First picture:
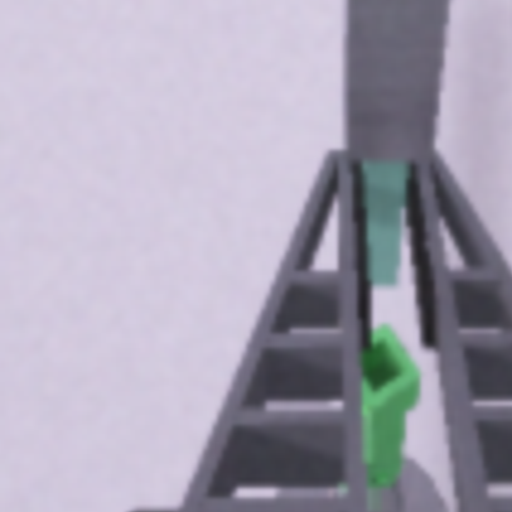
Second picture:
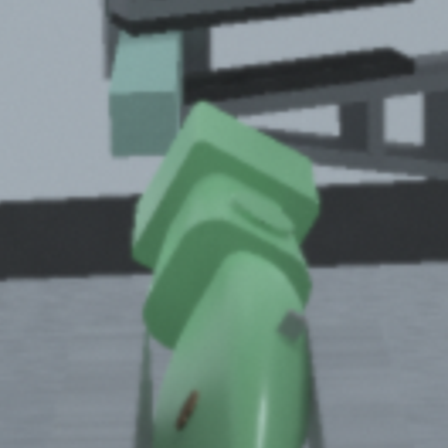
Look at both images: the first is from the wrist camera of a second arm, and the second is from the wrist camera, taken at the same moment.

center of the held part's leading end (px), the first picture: [378, 364]
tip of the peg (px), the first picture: [378, 269]
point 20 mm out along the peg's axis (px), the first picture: [375, 324]
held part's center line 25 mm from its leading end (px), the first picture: [375, 423]
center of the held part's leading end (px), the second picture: [224, 185]
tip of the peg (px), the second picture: [143, 124]
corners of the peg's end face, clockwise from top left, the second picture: [108, 93], [175, 91], [177, 155], [111, 157]
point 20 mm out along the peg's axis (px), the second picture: [134, 188]
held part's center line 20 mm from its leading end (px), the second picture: [226, 266]
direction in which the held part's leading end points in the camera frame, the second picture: [0.05, -0.19, 0.98]
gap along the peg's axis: 19.1 mm
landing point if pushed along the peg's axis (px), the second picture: [222, 124]
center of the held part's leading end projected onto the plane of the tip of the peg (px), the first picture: [382, 313]
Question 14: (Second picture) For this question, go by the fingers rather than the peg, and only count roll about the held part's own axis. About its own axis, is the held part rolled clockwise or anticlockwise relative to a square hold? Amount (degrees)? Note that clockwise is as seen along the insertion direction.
31° clockwise
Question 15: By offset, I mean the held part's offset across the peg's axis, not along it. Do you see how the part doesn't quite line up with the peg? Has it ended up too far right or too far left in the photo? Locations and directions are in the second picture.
It's ended up too far right.
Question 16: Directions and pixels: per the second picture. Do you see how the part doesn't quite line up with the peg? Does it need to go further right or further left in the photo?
It needs to go further left.
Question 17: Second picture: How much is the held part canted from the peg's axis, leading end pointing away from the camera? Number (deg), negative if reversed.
0
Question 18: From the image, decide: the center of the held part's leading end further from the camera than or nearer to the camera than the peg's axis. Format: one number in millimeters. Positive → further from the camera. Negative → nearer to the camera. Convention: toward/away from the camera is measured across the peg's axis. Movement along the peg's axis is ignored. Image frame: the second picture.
-0.4
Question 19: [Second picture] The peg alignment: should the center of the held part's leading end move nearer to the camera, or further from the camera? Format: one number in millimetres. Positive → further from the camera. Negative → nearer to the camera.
0.4
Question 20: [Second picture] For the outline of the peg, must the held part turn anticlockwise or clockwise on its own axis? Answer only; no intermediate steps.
anticlockwise
